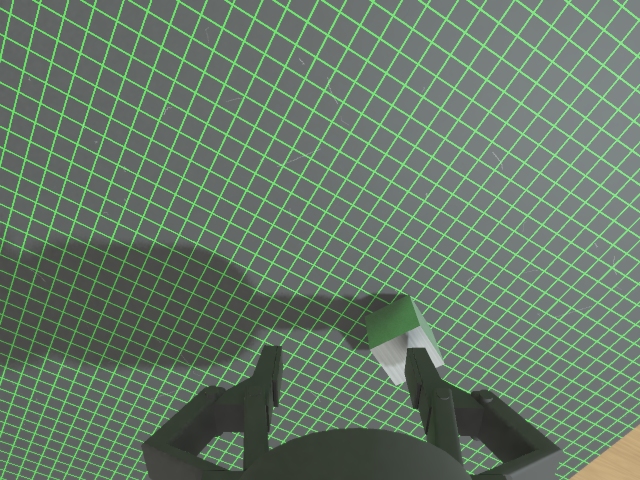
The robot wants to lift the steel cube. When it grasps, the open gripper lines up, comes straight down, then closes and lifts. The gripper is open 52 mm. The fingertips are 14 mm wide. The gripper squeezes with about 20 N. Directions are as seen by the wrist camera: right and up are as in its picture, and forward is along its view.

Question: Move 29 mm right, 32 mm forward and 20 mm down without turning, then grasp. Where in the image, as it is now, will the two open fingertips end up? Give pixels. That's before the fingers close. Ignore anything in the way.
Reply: (346, 380) and (450, 382)

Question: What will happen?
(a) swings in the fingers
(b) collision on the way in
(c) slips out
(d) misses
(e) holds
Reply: d
